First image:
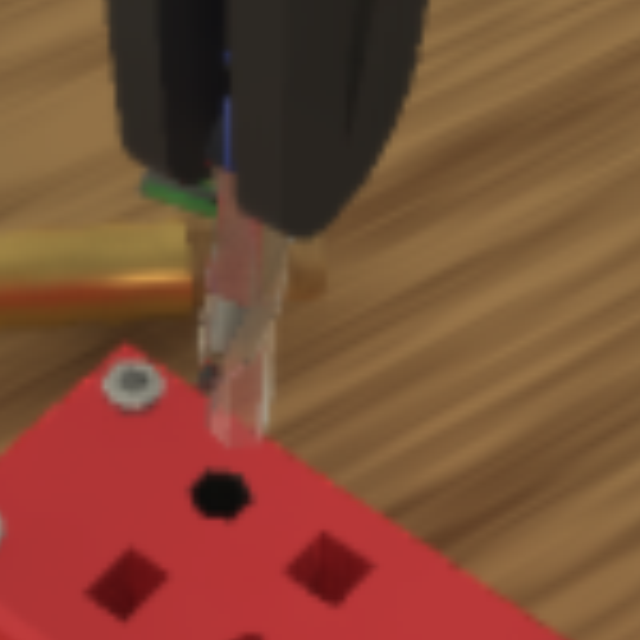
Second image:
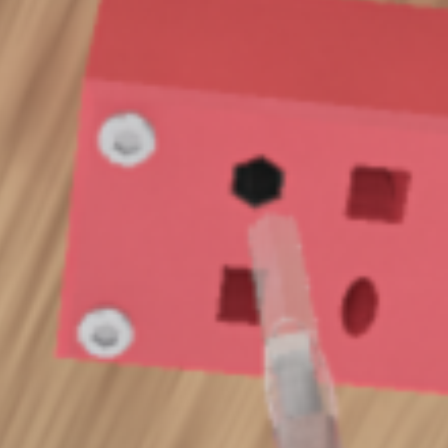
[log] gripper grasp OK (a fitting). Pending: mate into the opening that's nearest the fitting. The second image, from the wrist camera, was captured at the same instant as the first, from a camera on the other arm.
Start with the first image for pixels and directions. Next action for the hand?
Swing the fitting's tail end 11° farther from the camera, pivoting on its leading end. Turn it 18° clockwise, as seen from its tail end. Shift the fitting 1 mm left and 1 mm farther from the camera. Then guide it straight in.
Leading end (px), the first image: (238, 424)
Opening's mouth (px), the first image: (220, 494)
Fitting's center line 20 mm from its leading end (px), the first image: (243, 319)
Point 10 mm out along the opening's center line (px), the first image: (226, 433)
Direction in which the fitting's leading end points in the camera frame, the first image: [-0.03, 0.42, 0.90]
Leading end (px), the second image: (273, 234)
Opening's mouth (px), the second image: (257, 182)
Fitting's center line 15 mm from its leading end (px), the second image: (290, 333)
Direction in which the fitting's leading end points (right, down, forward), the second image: [-0.09, -0.44, 0.89]
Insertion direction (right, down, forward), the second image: [-0.02, -0.28, 0.96]
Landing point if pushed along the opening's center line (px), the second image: (268, 181)
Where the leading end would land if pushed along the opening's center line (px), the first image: (231, 499)
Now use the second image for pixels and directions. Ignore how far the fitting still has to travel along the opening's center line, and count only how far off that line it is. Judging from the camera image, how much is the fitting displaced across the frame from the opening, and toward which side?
1 mm toward the right
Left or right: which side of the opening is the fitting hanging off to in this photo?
right
